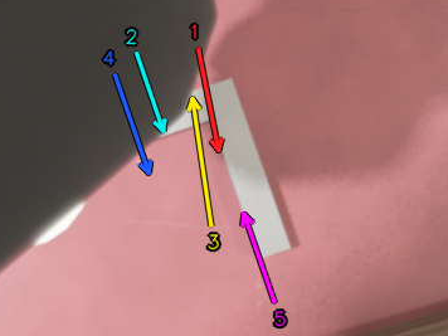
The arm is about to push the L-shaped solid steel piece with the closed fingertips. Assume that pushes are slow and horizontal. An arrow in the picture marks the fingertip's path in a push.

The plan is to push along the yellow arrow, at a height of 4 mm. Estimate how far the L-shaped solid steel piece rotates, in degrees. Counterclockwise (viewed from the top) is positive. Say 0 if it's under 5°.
-11
